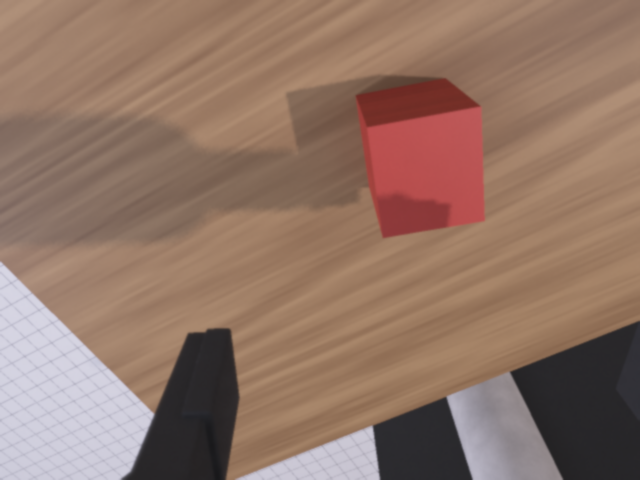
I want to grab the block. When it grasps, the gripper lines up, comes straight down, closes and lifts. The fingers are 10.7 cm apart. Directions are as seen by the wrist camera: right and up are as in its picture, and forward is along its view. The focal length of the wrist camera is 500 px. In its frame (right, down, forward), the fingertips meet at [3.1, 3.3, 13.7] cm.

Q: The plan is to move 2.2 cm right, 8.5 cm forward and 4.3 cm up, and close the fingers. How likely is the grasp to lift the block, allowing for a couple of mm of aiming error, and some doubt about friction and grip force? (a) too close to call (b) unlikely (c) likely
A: a

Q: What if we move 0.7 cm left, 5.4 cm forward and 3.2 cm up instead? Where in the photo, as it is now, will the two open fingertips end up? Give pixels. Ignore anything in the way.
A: [241, 244] and [521, 237]

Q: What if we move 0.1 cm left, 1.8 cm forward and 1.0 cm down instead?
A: [243, 382] and [589, 373]

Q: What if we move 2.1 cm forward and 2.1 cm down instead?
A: [246, 412] and [584, 404]
